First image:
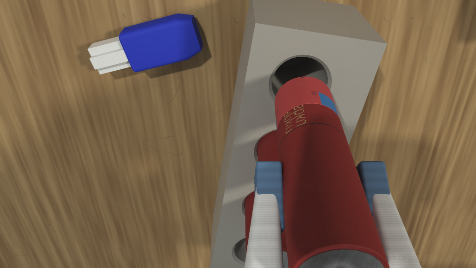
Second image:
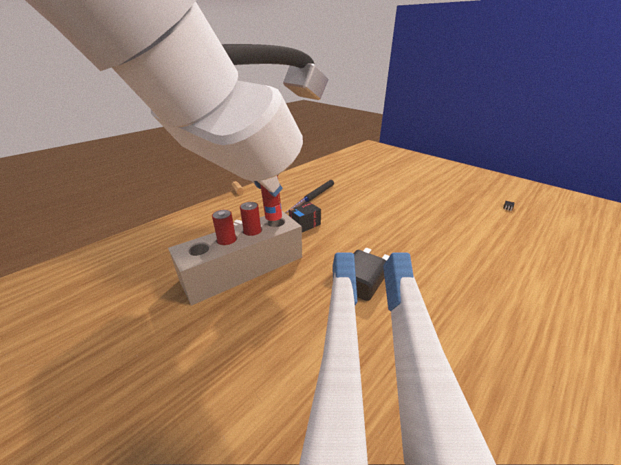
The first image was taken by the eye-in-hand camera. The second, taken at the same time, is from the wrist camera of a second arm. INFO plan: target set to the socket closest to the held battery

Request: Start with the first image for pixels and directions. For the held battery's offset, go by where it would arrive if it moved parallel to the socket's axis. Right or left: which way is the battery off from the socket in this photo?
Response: It's off to the left.

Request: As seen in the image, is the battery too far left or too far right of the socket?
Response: Too far left

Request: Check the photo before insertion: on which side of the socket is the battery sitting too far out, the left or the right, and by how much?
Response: The left, 0.7 mm

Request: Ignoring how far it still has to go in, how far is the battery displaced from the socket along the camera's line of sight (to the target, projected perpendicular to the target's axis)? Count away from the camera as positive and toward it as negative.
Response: +2.3 mm

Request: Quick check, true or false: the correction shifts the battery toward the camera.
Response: True

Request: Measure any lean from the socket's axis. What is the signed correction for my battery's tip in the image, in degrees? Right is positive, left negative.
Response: -2°

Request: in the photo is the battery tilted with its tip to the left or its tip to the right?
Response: right

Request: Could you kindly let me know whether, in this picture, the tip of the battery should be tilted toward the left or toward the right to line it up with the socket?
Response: The tip should be tilted toward the left.
